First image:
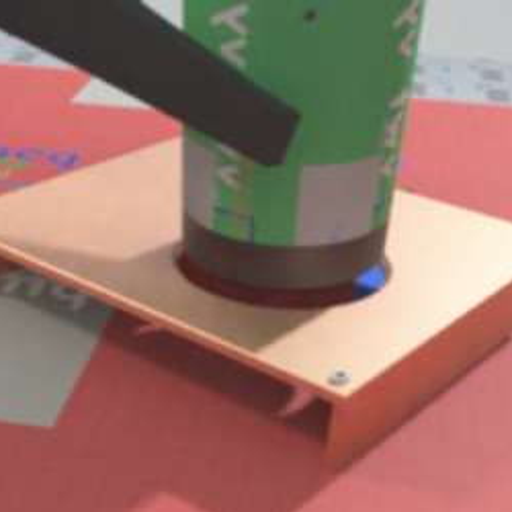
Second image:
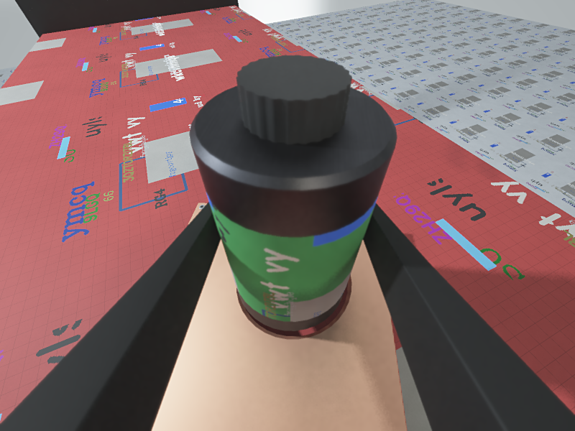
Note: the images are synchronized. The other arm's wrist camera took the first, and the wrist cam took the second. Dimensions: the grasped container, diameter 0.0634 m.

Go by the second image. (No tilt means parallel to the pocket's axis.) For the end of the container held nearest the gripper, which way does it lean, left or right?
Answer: right
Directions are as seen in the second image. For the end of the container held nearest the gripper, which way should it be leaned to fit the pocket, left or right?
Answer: left
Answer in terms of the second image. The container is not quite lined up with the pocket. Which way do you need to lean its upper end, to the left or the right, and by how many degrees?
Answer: To the left, 3°
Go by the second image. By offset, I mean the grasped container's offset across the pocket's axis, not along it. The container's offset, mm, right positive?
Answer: -1.4 mm
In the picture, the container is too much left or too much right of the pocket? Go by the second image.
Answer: Too much left
